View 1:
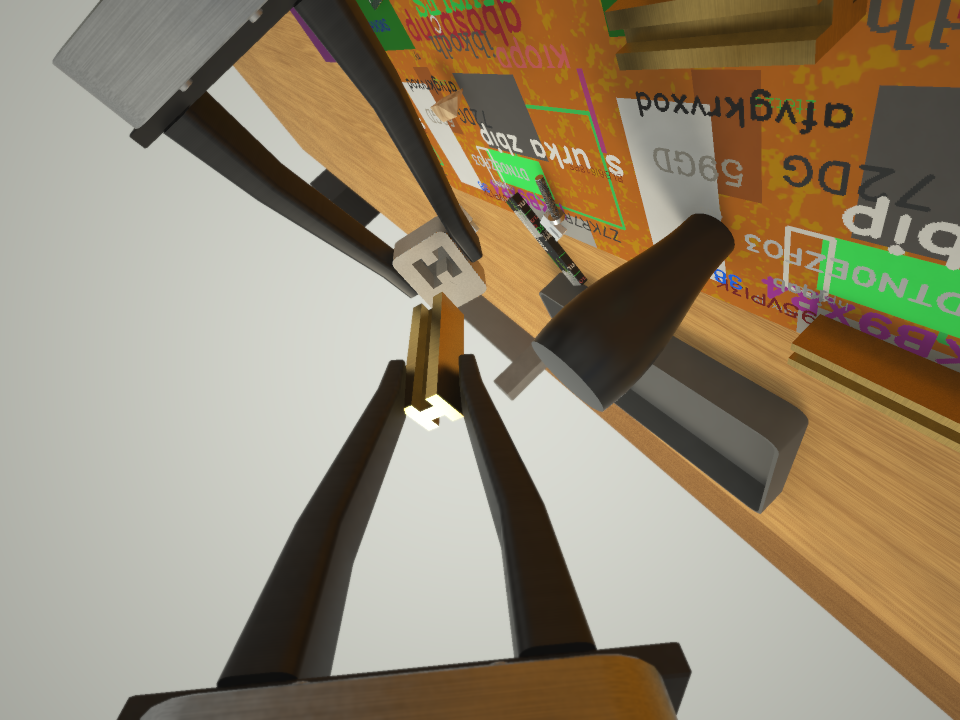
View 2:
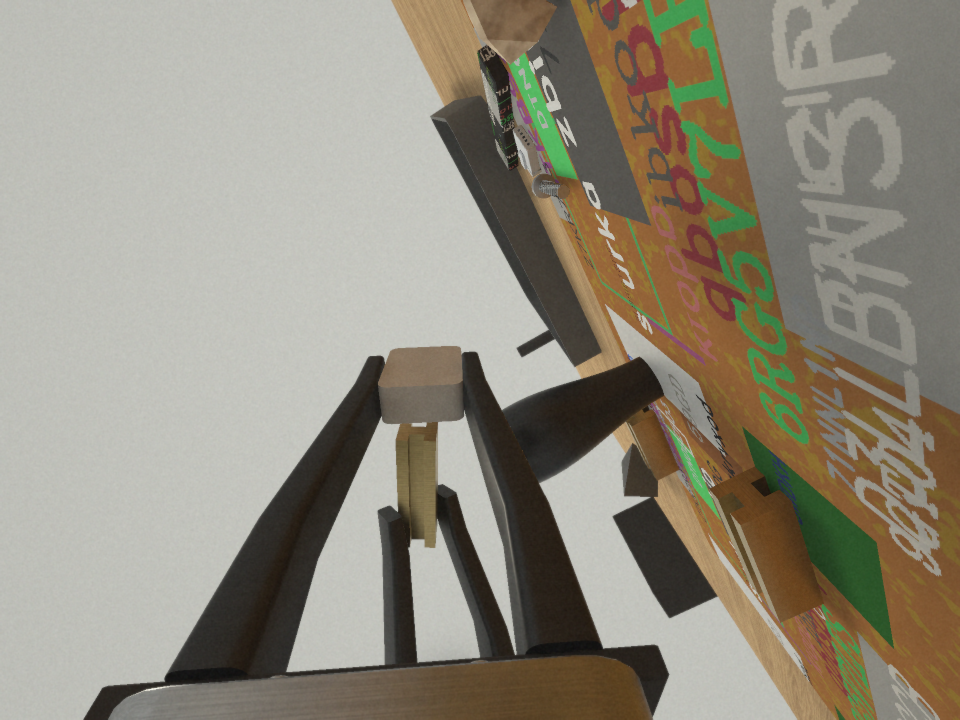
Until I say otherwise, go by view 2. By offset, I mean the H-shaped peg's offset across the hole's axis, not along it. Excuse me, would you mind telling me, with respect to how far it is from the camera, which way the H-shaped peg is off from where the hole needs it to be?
Too far from the camera
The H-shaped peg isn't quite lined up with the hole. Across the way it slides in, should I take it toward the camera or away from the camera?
toward
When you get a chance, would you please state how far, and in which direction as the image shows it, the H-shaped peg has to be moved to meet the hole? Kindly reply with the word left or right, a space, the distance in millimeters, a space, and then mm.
right 5.9 mm
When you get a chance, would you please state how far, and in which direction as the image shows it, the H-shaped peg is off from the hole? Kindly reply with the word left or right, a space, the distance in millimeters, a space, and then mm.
left 5.9 mm
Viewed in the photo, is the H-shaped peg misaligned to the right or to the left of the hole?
Left
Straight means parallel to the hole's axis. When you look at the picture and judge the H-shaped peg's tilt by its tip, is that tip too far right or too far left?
The tip is too far right.
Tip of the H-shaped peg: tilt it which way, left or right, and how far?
3.7° to the left
